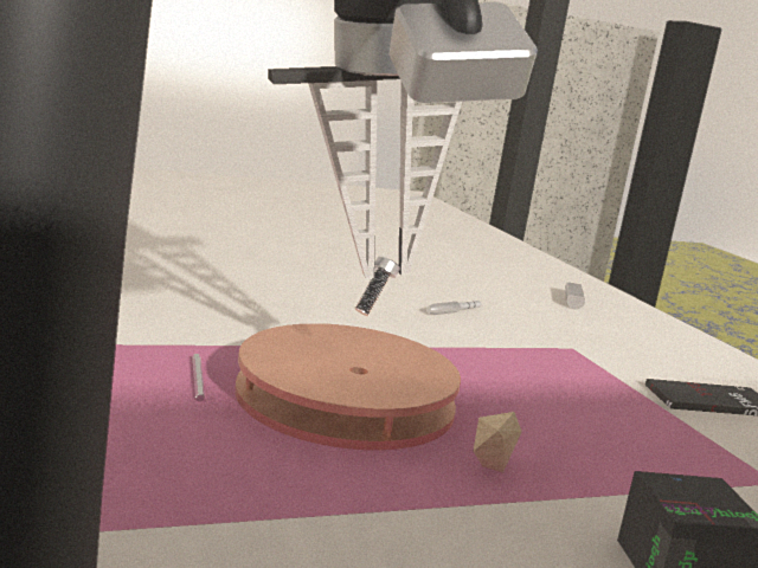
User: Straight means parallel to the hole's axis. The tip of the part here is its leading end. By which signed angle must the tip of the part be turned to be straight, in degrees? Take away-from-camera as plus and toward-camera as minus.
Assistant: +26°

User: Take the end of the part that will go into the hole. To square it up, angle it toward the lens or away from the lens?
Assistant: Away from the lens

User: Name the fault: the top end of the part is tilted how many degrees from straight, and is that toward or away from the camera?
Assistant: 26 degrees away from the camera

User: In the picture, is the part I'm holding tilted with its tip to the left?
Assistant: Yes

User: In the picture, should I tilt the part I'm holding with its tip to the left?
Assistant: No

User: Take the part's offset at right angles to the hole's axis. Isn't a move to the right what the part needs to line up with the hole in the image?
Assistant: Yes
